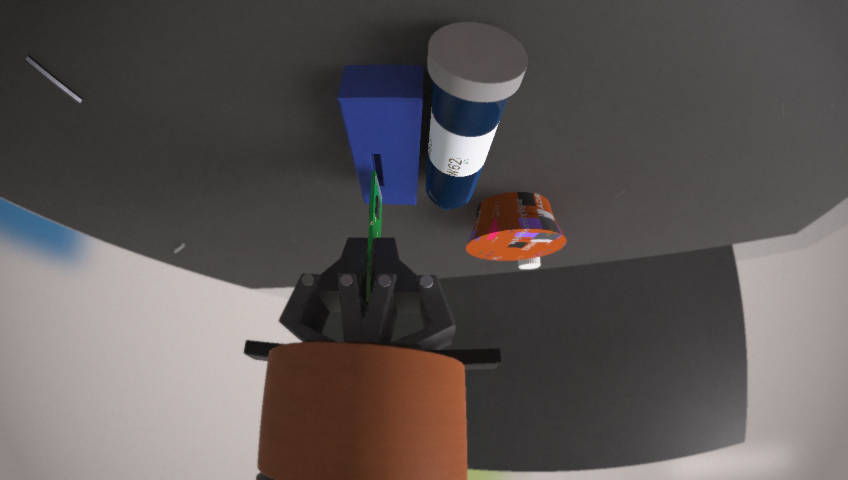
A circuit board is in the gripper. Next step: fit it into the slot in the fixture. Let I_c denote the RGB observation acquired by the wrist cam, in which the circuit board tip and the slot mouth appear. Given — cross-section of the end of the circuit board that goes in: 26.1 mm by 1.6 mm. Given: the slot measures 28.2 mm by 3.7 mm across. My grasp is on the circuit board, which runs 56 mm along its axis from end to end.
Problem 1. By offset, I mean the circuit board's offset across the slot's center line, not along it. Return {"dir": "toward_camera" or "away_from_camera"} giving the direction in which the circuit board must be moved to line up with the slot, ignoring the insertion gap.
{"dir": "toward_camera"}
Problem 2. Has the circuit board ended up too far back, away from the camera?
Yes
